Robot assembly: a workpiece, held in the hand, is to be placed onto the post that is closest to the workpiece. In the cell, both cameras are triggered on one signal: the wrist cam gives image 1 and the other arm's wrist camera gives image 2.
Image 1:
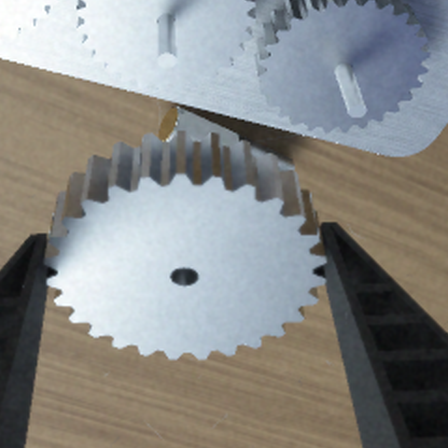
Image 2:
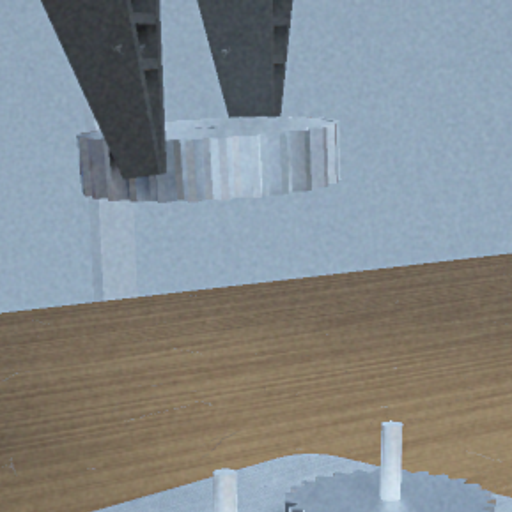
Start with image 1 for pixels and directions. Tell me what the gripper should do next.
Swing the workpiece's rear end 2 degrees right, pivoting on its leading end. Move the workpiece 2.8 mm left and 3.1 mm away from the camera. Then guide it straight on.
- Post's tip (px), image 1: x=167, y=60
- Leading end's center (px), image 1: x=184, y=230
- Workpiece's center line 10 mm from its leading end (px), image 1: x=184, y=272
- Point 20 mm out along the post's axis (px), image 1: x=168, y=111
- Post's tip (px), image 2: x=224, y=472
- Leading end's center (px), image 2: x=211, y=185
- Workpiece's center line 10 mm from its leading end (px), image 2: x=208, y=132
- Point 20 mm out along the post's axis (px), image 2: x=223, y=379
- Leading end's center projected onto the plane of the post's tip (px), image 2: x=217, y=467
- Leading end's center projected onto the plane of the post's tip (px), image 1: x=177, y=51
